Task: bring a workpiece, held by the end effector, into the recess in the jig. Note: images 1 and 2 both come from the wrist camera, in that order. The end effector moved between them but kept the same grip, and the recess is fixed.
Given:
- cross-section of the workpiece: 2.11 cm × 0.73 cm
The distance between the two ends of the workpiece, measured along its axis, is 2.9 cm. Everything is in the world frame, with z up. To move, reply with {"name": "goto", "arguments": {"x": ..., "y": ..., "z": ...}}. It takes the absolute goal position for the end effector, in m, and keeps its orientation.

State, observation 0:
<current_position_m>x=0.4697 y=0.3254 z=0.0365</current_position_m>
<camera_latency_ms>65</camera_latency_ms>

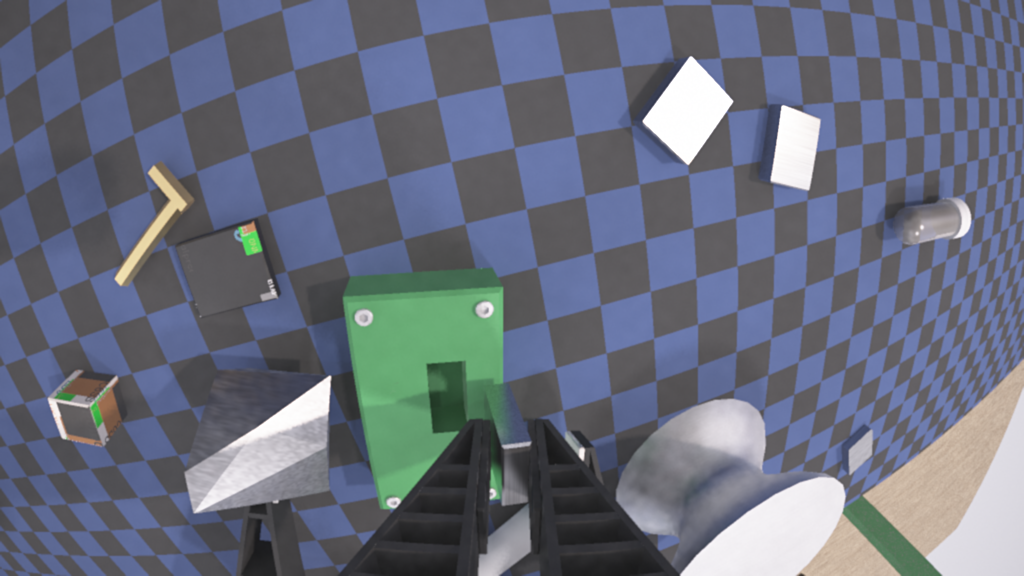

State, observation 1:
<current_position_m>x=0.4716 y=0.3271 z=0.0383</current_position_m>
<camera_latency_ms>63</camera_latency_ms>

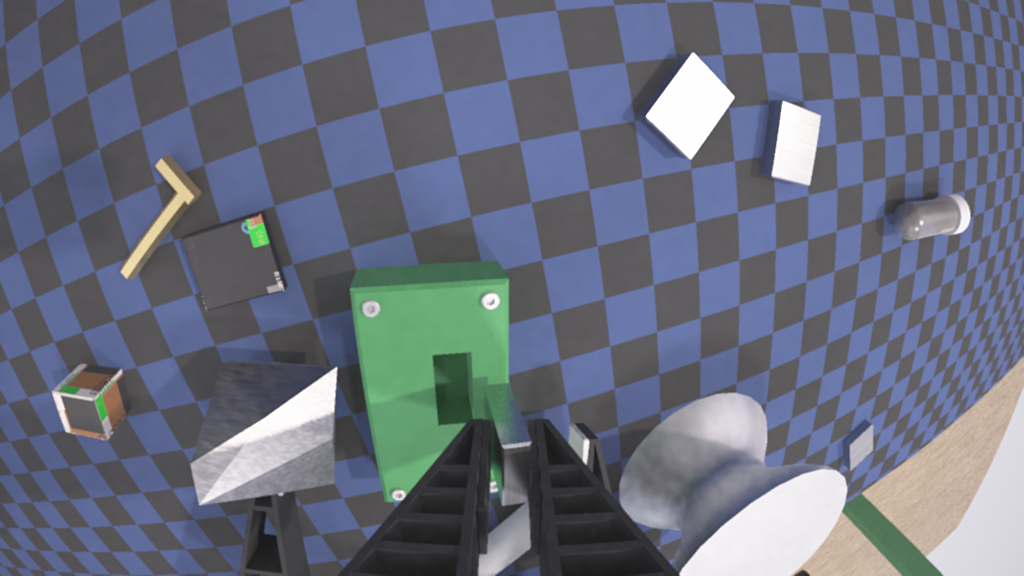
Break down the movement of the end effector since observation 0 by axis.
x=0.0019 y=0.0017 z=0.0018
